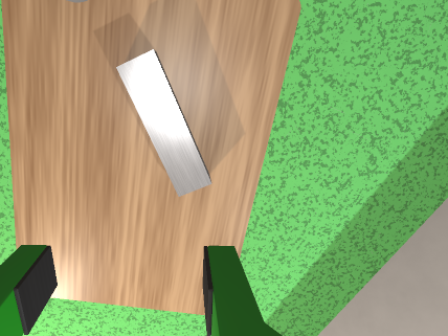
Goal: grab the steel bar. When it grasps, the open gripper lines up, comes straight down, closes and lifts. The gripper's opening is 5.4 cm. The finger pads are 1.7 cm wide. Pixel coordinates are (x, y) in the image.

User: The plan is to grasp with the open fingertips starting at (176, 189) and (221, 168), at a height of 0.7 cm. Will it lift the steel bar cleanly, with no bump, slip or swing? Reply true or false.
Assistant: false
